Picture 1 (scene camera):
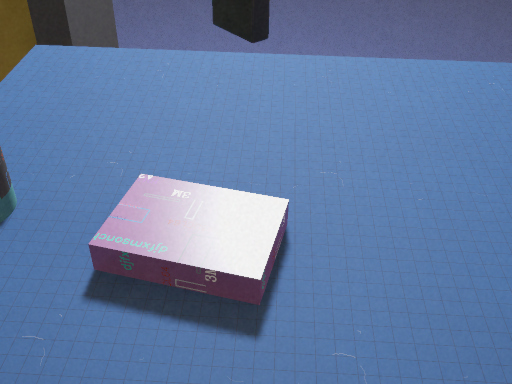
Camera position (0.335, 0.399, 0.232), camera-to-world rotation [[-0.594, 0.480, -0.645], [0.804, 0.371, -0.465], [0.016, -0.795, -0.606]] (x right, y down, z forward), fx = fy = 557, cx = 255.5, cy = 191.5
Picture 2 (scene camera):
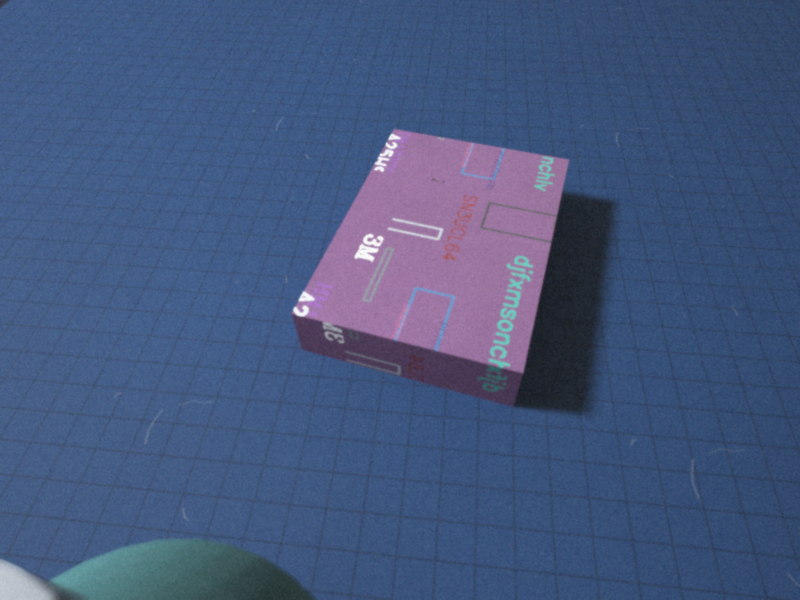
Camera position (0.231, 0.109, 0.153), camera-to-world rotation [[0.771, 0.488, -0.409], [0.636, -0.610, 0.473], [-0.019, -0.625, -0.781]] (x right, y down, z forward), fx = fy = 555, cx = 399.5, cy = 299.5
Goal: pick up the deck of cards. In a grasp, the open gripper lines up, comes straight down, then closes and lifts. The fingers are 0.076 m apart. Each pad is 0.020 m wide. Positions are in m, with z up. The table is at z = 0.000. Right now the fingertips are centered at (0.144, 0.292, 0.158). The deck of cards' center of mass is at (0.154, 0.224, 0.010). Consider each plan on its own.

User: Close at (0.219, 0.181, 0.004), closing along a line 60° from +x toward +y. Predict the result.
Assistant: The fingers miss it, and close on air.

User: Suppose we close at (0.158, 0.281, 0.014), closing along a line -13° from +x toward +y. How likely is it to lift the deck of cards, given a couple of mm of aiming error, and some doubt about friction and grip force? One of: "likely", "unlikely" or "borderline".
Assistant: unlikely
